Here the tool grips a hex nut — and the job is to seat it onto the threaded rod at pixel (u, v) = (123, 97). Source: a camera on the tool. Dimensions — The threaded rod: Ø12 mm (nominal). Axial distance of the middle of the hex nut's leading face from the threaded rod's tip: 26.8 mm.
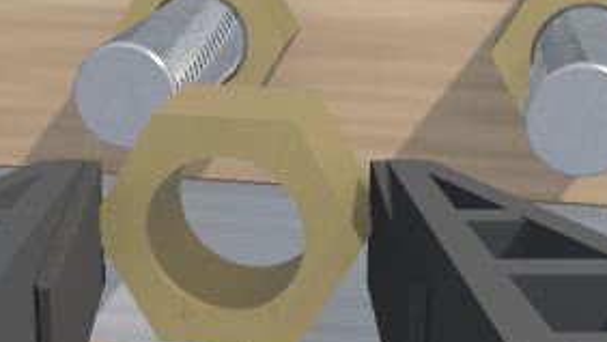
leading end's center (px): (253, 195)
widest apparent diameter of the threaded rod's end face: 110 px
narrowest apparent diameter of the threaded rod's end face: 100 px
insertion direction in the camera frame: [0.23, -0.34, 0.91]
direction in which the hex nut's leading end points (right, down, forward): [0.23, -0.34, 0.91]
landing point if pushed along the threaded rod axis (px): (312, 116)

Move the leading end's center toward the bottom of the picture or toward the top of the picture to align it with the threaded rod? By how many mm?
up, 0.9 mm

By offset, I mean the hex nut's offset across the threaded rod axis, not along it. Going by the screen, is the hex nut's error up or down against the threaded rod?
The error is down on the screen.
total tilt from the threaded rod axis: 0.3 deg
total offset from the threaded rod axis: 20.2 mm
